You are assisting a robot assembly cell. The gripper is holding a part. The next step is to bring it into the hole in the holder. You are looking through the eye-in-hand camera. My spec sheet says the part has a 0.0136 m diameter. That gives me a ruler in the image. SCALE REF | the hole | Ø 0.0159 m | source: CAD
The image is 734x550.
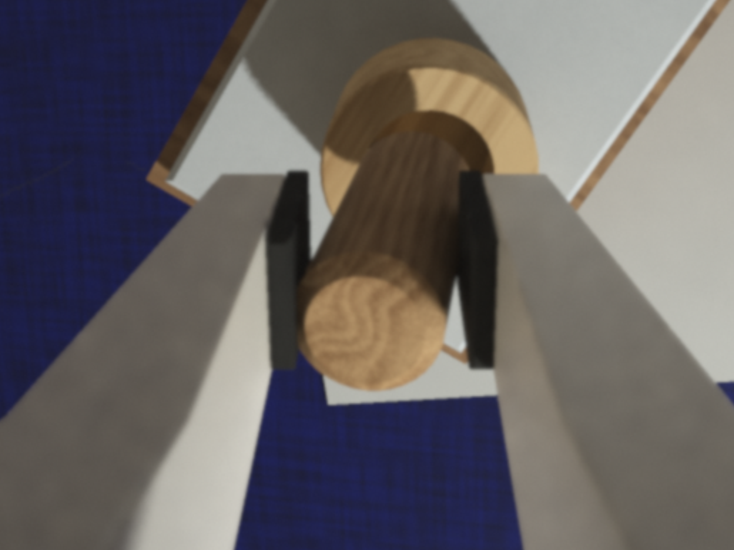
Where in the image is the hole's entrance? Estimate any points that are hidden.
[429, 173]
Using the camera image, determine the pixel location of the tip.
[415, 183]
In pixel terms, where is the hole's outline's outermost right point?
[494, 177]
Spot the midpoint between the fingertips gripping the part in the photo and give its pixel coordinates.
[384, 226]
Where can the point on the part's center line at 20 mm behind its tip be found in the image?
[391, 252]
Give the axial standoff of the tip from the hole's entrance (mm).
6.6
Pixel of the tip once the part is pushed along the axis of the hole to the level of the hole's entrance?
[416, 166]
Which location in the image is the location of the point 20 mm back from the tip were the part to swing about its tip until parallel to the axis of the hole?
[410, 245]
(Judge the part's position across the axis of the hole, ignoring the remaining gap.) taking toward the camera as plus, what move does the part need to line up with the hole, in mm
-0.8 mm
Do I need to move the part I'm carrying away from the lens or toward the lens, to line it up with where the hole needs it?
I need to move it away from the lens.
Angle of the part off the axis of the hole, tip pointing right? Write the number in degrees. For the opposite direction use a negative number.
5
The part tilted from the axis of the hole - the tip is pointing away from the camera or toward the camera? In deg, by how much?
3 deg toward
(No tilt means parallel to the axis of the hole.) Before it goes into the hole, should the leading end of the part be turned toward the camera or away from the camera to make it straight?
away
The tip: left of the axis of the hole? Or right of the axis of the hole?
Left
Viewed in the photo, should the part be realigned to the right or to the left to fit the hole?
Right
